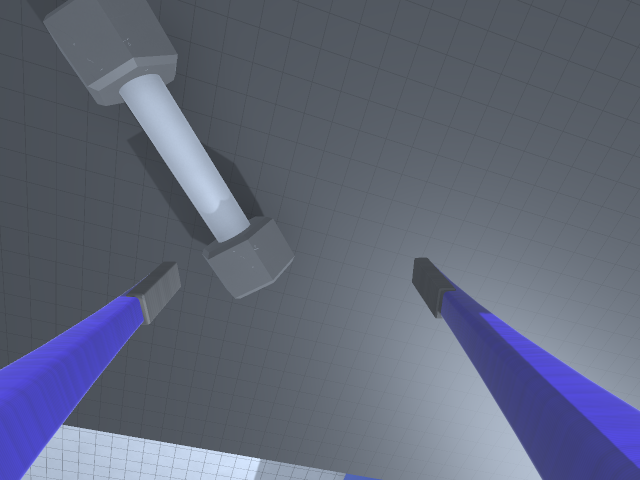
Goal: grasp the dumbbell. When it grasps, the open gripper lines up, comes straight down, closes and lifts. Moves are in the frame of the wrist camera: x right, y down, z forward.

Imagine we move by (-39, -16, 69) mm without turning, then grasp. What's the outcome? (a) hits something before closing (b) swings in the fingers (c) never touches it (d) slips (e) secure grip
d

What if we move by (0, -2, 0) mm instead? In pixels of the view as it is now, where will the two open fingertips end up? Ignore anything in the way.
(179, 269) and (412, 266)

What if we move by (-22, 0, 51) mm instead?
(182, 264) and (349, 261)
